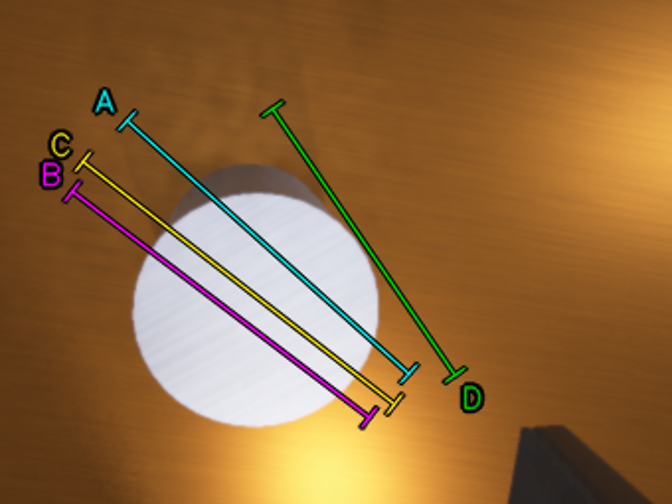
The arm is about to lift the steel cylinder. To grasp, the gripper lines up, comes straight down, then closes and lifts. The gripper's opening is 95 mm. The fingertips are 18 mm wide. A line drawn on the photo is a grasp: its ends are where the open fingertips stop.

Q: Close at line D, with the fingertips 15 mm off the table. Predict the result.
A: A finger catches its edge, and pushes it aside.
